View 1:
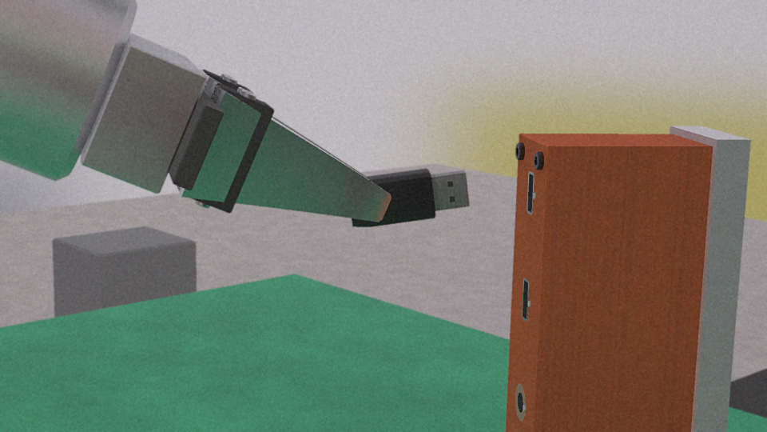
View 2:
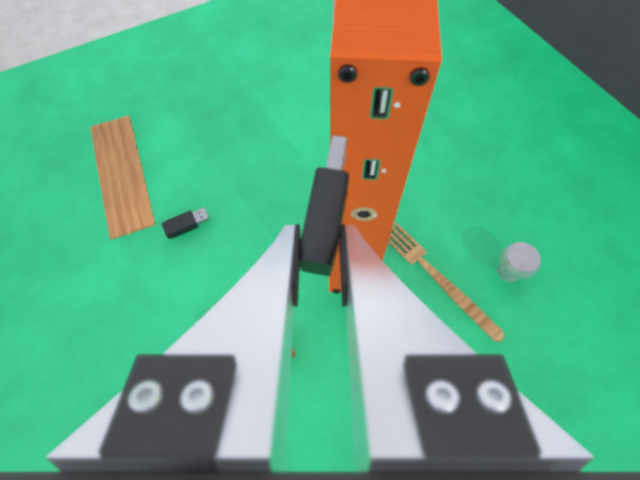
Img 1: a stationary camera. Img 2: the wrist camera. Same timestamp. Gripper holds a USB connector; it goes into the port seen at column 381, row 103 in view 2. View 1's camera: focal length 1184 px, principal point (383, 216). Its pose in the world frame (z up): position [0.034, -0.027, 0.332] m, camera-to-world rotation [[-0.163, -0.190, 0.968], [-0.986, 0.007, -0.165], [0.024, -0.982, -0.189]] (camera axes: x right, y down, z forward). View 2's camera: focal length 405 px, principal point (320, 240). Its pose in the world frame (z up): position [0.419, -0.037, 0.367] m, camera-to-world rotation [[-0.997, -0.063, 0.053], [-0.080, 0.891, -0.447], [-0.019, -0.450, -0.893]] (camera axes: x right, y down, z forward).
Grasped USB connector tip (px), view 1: (467, 188)
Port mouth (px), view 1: (530, 193)
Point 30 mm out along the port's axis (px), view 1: (442, 193)
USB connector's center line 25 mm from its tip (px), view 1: (394, 198)
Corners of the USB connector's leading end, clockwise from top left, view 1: (464, 169), (465, 172), (469, 206), (468, 203)
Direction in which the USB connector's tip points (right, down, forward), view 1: [0.99, -0.14, 0.03]
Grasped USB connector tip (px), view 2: (339, 146)
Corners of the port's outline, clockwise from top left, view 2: (375, 88), (391, 89), (386, 117), (371, 116)
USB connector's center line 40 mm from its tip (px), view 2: (315, 267)
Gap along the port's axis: 18.6 mm
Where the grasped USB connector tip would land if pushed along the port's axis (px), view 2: (342, 103)
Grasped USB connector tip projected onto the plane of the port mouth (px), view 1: (519, 187)
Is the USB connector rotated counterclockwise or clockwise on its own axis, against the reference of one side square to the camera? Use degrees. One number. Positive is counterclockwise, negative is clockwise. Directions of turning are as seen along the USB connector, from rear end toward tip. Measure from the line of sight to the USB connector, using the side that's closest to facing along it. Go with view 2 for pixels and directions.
5
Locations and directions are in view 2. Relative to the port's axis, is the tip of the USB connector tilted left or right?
Right
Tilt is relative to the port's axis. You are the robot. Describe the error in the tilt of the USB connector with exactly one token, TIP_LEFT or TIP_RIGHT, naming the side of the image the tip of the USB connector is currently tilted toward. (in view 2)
TIP_RIGHT
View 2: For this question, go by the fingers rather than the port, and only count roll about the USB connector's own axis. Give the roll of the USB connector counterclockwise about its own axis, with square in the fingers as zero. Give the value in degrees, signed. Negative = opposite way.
1
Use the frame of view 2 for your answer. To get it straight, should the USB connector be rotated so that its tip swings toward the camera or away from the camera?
Away from the camera
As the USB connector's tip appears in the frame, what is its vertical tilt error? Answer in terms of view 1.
Tip tilted up
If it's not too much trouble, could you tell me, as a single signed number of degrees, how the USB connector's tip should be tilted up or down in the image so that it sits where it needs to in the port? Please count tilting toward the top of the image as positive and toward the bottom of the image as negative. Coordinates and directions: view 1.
-8°
